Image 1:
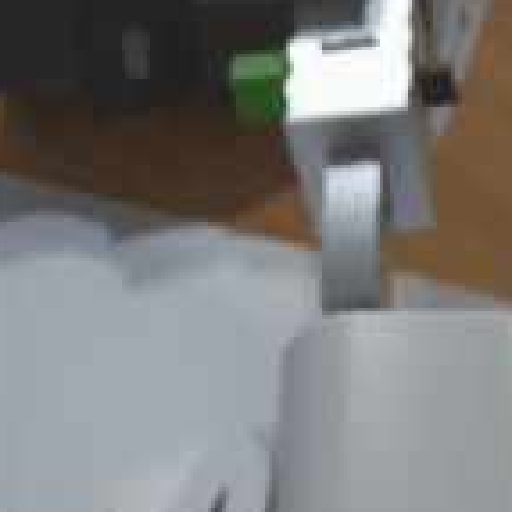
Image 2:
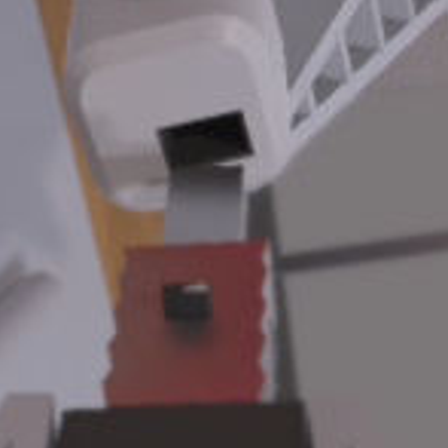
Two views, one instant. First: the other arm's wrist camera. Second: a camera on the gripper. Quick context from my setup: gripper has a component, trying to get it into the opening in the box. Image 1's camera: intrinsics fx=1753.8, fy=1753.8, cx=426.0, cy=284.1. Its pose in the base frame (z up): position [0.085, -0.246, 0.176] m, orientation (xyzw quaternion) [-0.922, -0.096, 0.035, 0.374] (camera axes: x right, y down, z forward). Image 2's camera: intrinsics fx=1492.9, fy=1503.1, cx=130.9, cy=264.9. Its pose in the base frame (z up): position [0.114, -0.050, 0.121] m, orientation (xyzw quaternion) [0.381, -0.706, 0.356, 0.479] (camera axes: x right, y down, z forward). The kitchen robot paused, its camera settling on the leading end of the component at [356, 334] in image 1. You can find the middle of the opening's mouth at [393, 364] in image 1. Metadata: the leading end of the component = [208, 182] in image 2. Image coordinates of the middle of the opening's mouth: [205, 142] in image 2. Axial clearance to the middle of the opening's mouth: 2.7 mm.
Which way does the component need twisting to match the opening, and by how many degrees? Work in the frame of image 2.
Counterclockwise, 9°

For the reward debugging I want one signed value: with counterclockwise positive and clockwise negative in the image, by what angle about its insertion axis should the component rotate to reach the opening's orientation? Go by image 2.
9°

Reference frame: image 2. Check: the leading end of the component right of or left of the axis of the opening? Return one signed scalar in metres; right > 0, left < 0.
0.000

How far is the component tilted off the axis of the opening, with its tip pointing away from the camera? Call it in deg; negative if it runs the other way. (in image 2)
-1

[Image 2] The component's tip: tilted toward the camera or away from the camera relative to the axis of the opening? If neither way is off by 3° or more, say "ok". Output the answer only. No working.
ok

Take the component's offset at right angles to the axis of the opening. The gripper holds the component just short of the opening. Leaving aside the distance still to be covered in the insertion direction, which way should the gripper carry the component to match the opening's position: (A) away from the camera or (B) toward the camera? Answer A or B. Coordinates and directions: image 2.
B

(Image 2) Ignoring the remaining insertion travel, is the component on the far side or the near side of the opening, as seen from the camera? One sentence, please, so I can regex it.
It is on the far side.

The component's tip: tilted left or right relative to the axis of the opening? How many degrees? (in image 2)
right, 3°

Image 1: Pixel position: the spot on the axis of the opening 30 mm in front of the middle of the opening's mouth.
[397, 39]

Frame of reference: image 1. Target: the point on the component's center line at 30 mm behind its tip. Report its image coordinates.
[365, 34]

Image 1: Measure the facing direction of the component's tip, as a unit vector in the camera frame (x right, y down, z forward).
[0.00, 0.76, -0.65]

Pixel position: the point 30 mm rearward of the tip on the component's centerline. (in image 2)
[189, 418]

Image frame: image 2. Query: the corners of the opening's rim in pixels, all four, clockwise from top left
[159, 131], [238, 113], [250, 153], [172, 171]

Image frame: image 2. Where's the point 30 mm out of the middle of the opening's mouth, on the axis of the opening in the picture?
[207, 364]

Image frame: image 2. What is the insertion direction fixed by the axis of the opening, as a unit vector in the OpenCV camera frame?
[0.03, -0.61, 0.80]

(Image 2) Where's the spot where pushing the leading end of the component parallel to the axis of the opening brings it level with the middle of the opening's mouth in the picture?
[208, 165]

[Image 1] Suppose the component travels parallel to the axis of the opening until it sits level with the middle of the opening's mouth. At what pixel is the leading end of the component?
[355, 367]

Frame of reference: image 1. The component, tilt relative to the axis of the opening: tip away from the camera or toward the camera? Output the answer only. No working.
toward

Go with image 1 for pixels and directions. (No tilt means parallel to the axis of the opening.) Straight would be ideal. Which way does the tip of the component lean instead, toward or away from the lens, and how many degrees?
Toward the lens, 3°
